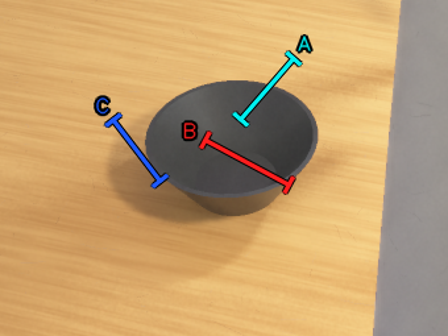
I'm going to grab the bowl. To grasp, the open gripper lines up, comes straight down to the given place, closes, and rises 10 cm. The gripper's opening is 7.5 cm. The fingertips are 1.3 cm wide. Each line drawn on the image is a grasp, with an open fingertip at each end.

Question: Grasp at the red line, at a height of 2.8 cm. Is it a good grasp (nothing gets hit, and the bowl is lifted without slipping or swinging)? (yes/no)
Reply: no
